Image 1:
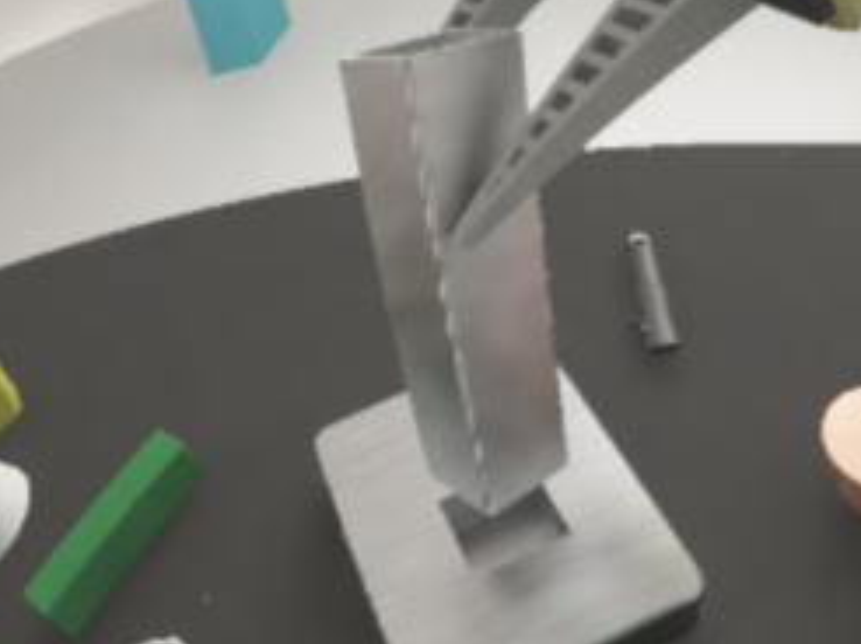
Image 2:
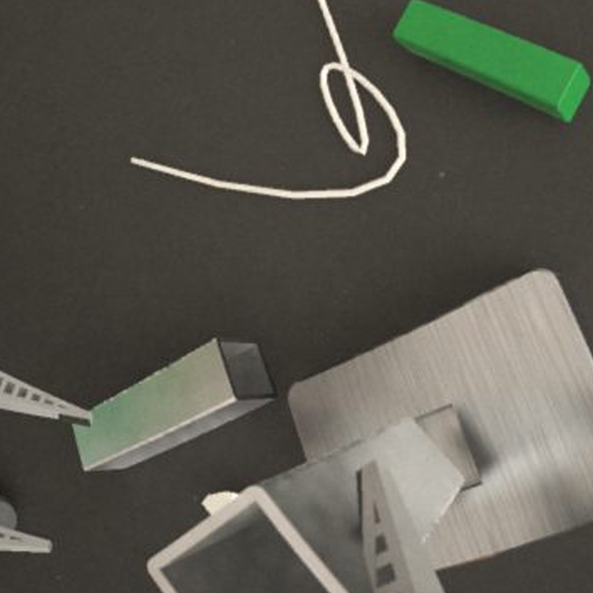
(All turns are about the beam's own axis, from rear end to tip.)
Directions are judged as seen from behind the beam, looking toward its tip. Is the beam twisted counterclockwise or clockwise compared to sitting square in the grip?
Counterclockwise
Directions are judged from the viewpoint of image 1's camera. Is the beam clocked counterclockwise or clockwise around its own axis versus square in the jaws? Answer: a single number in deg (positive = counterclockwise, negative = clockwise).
7
